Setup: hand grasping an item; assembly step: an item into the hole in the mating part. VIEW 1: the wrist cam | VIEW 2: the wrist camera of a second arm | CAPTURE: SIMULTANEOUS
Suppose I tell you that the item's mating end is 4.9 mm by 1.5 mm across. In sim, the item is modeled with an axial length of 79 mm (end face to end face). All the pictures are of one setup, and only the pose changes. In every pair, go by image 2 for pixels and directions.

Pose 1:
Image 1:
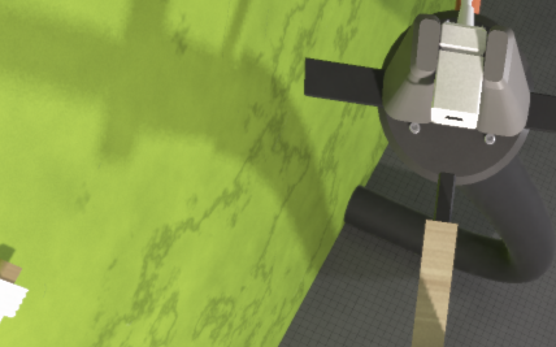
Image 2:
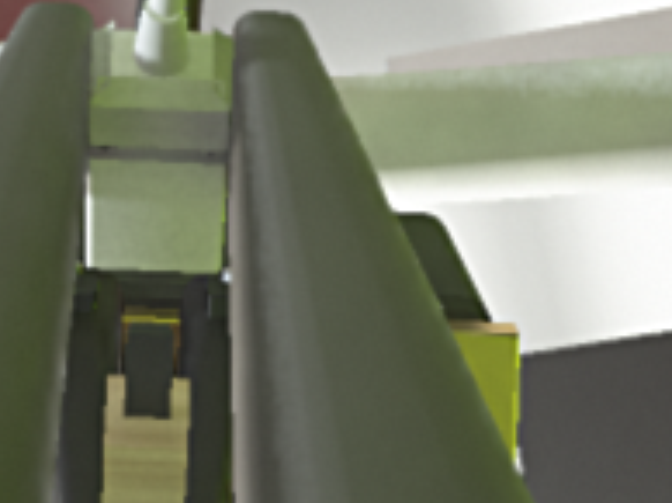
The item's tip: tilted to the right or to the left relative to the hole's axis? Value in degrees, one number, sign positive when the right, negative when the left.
0
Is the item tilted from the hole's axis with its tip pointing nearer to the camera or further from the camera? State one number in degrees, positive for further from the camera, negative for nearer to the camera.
0
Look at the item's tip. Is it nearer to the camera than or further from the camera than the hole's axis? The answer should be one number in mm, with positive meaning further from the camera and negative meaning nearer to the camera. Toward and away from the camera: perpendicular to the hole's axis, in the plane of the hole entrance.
0
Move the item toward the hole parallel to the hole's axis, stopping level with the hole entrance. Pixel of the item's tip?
[154, 230]

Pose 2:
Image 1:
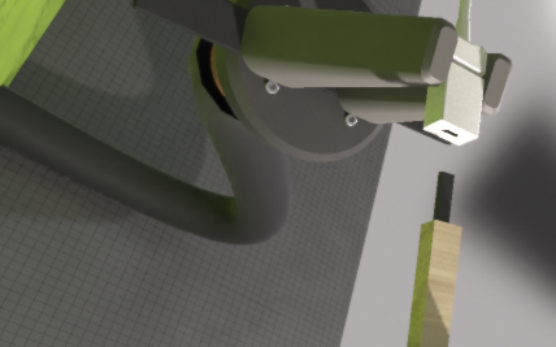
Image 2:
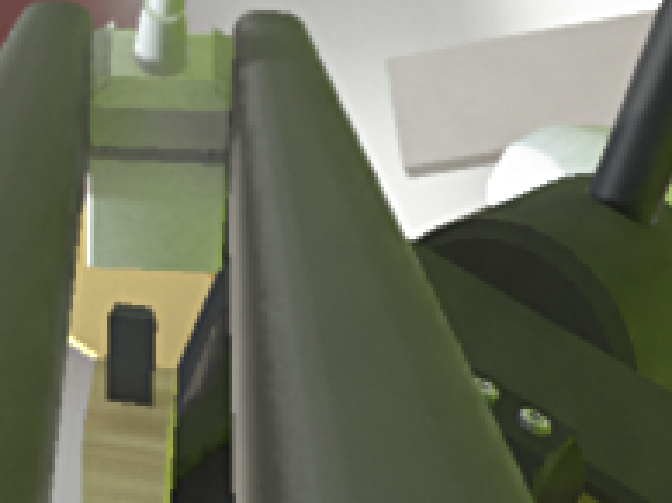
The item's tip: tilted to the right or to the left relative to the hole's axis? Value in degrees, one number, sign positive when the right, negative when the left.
0
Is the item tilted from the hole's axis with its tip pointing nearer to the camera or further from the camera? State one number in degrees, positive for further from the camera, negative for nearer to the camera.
0
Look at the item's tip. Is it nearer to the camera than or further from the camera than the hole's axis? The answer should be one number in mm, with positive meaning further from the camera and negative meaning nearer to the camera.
-2
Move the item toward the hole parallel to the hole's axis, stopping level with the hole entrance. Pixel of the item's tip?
[135, 245]

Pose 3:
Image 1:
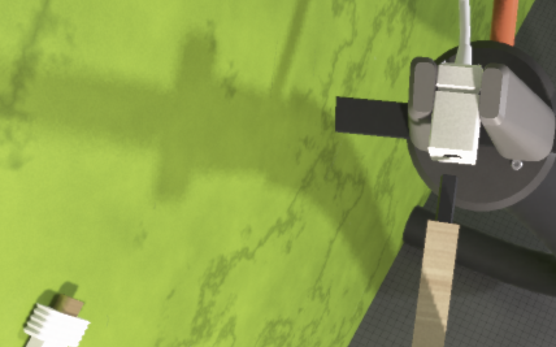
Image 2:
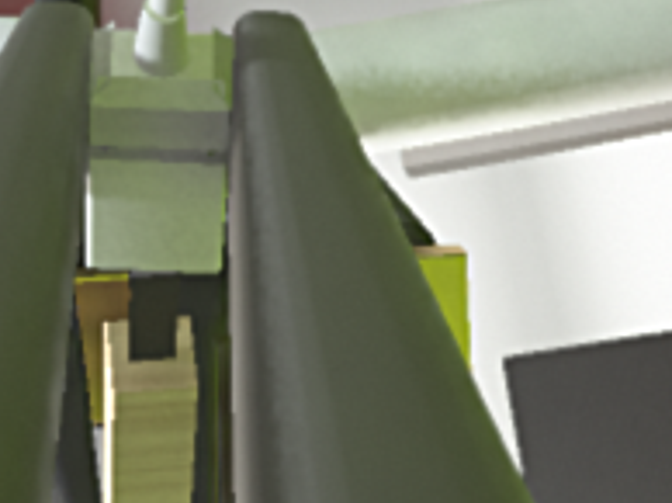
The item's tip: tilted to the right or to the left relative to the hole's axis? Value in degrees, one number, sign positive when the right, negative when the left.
0
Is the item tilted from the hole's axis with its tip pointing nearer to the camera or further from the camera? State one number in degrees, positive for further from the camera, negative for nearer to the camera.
-1
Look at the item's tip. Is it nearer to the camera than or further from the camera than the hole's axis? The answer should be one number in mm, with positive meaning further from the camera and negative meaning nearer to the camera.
0
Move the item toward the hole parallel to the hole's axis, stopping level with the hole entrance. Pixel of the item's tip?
[155, 232]

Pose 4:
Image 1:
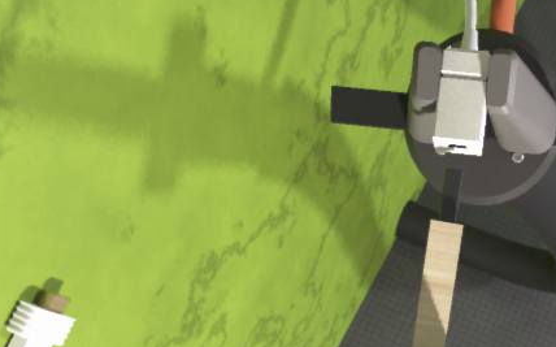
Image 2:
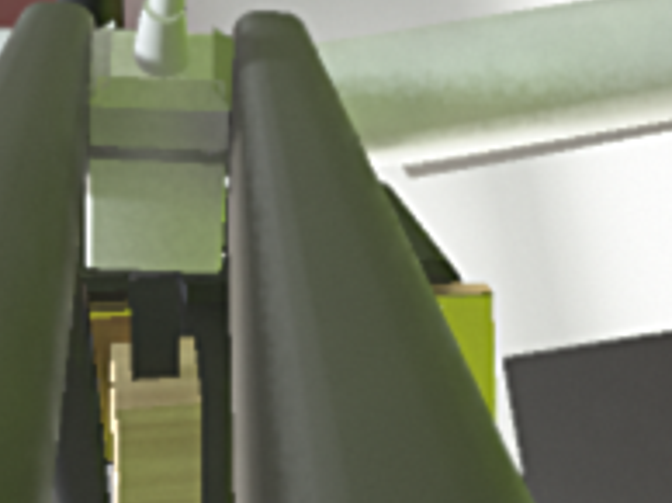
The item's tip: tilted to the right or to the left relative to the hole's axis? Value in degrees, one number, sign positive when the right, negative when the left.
-2
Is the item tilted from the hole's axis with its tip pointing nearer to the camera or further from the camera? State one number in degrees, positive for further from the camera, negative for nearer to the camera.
+6
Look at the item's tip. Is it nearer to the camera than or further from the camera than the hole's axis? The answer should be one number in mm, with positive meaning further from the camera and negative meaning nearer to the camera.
0
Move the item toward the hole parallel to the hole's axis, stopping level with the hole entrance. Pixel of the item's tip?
[154, 230]

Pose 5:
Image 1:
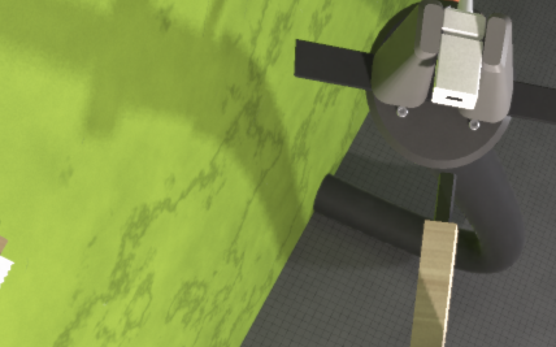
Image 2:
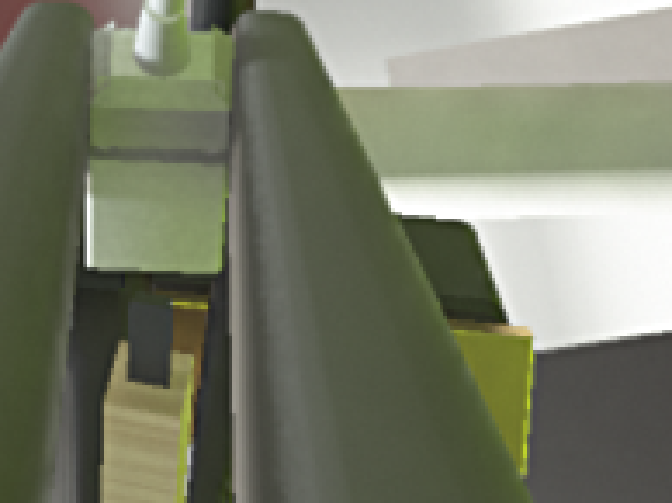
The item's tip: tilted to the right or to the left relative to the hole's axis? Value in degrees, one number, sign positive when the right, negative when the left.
0
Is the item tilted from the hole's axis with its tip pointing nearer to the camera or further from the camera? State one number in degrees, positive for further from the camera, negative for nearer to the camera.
0
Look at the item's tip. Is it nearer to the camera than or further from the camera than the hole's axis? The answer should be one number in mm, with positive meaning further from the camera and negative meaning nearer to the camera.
+11
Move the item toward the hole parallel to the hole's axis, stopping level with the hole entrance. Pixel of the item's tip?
[159, 139]
